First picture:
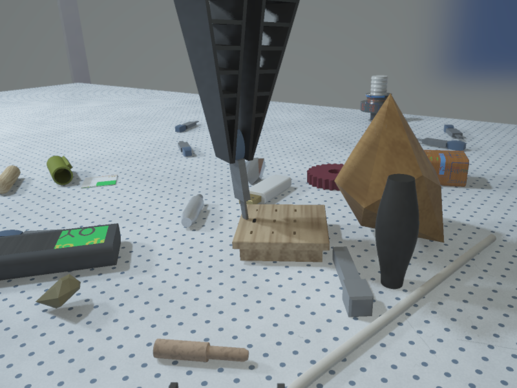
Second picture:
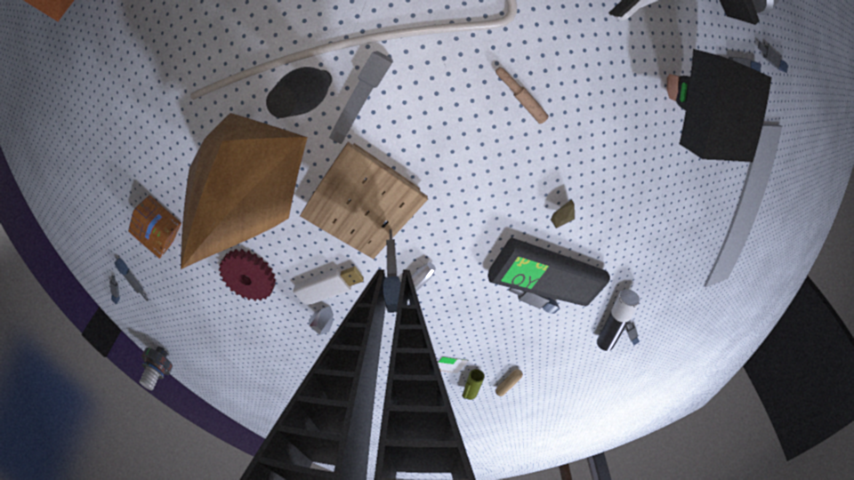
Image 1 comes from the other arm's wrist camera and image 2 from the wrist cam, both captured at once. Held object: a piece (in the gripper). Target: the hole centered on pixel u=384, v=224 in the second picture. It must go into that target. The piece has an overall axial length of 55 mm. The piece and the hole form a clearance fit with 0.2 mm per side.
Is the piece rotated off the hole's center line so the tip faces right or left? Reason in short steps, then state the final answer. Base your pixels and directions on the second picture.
Tip at (390, 231)
50 mm back along its center line: (393, 300)
If it were straight, that would be at (385, 296)
The difference has a component of 8.8 px right
At about 2.21 px/mm, that's 8.8 / 2.21 = 4.0 mm
Its rear end leans asin(4.0 / 50) = 5° that way, so its tip points left
So: Left

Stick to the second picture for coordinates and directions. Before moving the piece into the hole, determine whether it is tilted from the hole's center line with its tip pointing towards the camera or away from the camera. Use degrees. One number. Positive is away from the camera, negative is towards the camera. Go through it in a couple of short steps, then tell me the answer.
Tip at (390, 231)
50 mm back along its center line: (393, 300)
If it were straight, that would be at (385, 296)
The difference has a component of 3.8 px away from the camera
At about 1.49 px/mm, that's 3.8 / 1.49 = 2.6 mm
Its rear end leans asin(2.6 / 50) = 3° that way, so its tip points towards the camera
So: -3

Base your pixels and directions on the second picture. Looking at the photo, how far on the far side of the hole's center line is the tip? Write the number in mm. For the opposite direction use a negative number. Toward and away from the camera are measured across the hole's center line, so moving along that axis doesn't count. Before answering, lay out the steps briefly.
The second picture: tip at (390, 231), hole at (384, 224)
The first picture: tip at (245, 218), hole at (254, 220)
Let g be the gap along the axis, d the offset away from the second picture's camera, and s the offset to the right in the second picture
s ≈ 3.8 mm
In the second picture it looks 3.9 mm out along the axis: 0.56 g + 0.83 d - 0.02 s = 3.9
In the first picture it looks 1.4 mm out along the axis: 0.91 g + 0.38 d - 0.16 s = 1.4
Solving: g = 0.3 mm, d = 4.6 mm
So: 4.6

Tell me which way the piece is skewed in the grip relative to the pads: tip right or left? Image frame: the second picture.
Left
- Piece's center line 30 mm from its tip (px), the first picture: (238, 171)
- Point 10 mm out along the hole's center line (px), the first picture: (253, 205)
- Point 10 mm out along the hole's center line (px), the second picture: (383, 234)
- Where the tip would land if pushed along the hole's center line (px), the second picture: (390, 231)
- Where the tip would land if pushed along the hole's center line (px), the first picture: (245, 219)
